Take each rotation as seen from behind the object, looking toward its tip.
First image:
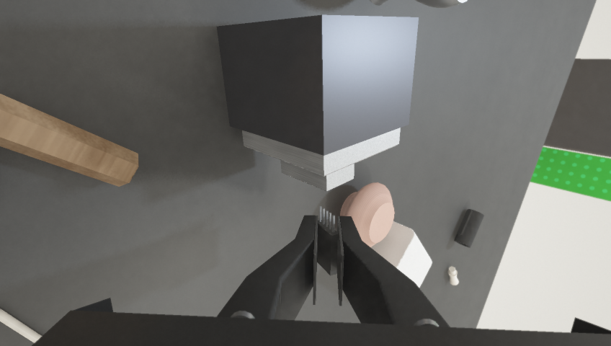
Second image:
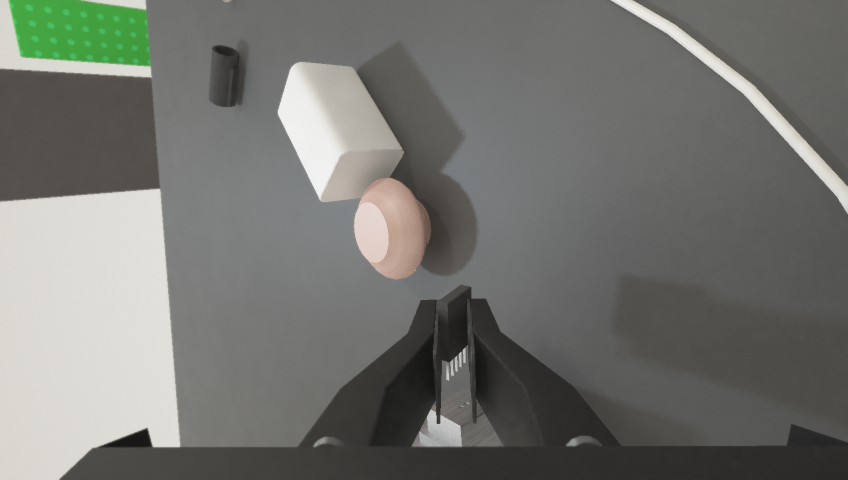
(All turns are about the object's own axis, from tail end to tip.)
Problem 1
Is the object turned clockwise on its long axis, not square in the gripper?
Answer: yes
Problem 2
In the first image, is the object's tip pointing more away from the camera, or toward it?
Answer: toward
